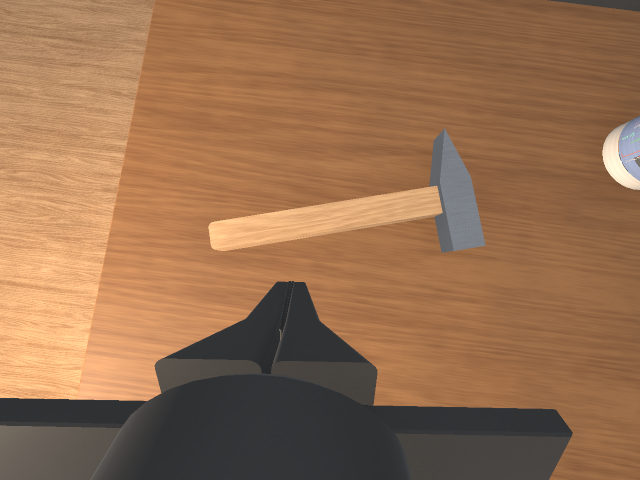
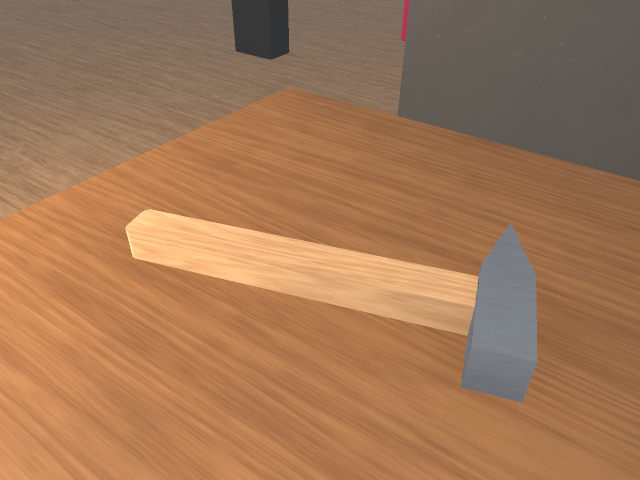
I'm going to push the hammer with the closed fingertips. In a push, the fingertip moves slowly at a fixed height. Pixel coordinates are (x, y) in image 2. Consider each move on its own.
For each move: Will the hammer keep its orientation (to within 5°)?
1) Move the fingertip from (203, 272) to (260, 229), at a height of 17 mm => No.
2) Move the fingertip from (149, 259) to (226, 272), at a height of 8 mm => Yes.
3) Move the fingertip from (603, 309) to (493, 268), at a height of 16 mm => No.
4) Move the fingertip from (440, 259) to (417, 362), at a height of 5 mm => No.
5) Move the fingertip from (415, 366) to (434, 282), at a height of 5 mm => No.
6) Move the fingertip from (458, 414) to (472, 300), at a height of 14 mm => Yes.
